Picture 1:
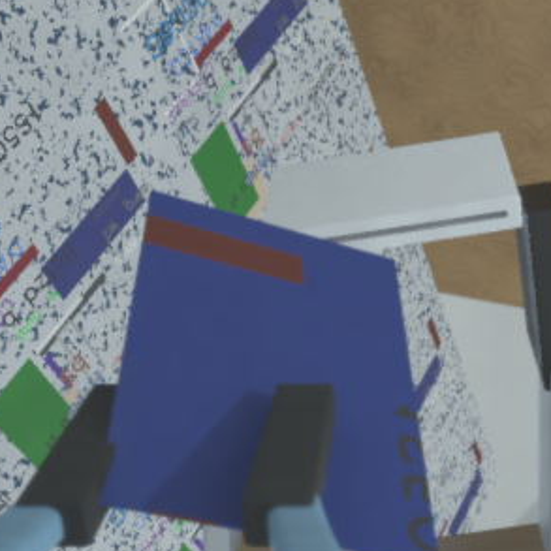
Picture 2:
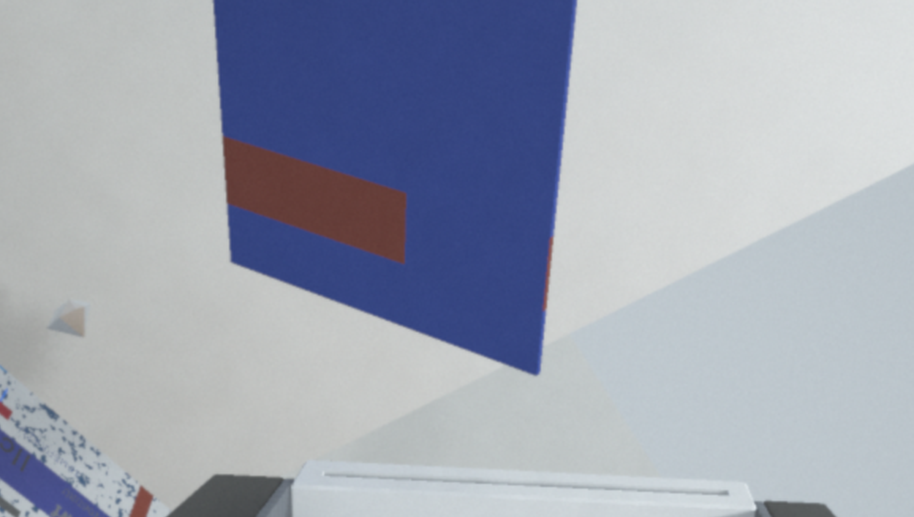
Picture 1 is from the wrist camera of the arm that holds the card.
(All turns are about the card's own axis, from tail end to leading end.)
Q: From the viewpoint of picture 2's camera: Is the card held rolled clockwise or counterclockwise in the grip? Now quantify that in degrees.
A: clockwise, 23°
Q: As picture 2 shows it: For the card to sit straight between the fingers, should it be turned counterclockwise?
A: yes
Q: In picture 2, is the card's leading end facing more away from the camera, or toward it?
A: away
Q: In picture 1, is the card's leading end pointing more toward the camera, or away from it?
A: away
